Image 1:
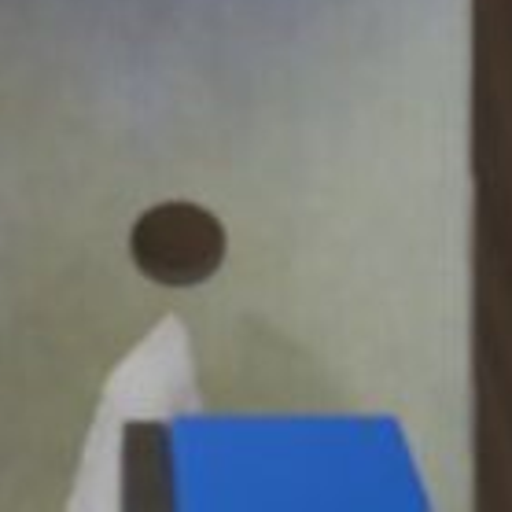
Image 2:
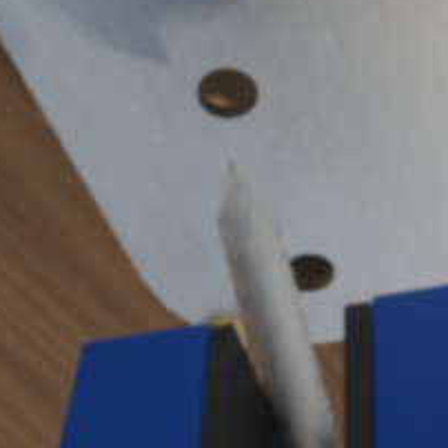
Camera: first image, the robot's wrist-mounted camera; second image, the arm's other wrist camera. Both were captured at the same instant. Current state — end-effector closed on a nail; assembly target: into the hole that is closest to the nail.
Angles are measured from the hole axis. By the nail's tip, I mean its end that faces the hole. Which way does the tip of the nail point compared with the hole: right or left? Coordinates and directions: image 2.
Left

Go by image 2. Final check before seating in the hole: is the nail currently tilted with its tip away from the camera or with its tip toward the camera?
It is tilted with its tip 3° away from the camera.

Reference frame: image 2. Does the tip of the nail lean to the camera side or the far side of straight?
It leans to the far side, by 3°.
